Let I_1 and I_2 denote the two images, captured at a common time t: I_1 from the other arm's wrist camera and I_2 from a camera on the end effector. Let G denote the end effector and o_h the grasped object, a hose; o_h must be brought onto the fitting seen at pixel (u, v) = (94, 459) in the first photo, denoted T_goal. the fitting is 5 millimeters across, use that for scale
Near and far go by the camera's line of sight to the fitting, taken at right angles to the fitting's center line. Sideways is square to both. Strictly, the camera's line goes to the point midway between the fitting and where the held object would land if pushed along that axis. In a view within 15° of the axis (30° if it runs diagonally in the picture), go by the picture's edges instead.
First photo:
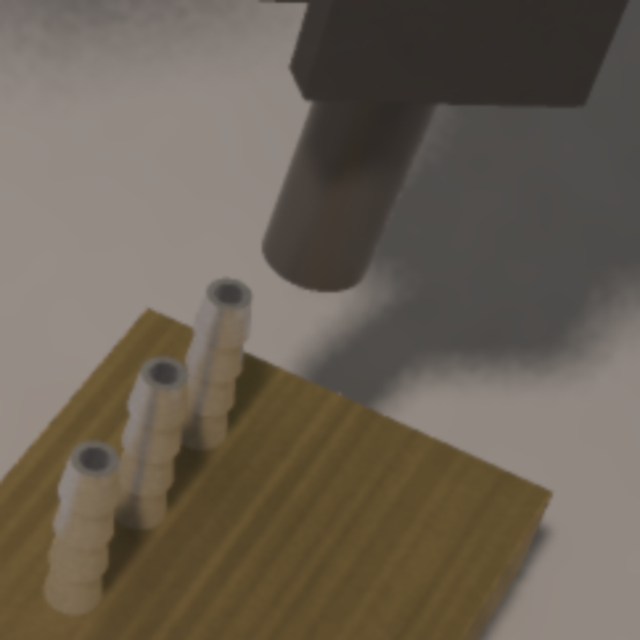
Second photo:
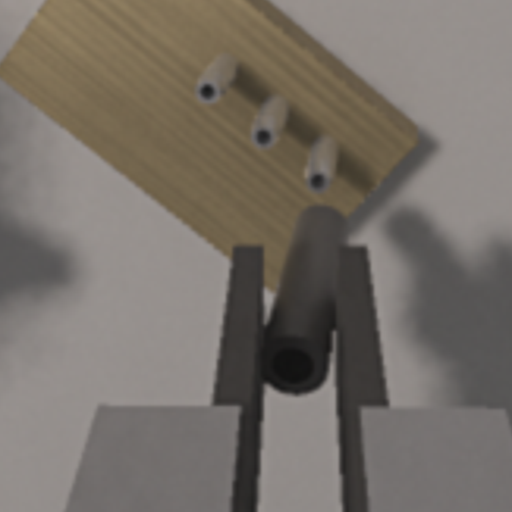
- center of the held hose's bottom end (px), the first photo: (314, 256)
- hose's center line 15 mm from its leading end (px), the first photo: (367, 119)
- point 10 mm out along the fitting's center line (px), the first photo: (109, 371)
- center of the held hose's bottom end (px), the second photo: (321, 228)
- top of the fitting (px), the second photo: (207, 92)
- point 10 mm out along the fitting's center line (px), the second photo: (194, 109)
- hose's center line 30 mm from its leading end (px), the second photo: (299, 336)
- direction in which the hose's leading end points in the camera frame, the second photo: [0.14, -0.39, 0.91]
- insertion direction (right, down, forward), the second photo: [0.12, -0.32, 0.94]
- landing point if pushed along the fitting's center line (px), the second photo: (322, 221)
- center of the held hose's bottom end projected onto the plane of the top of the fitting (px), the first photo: (307, 282)
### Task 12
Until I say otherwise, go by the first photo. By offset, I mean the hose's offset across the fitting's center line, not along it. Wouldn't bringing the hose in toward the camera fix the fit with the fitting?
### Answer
Yes
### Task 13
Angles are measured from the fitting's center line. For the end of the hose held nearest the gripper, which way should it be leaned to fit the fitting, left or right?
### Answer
left
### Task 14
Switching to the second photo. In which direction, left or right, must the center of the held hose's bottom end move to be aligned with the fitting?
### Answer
left
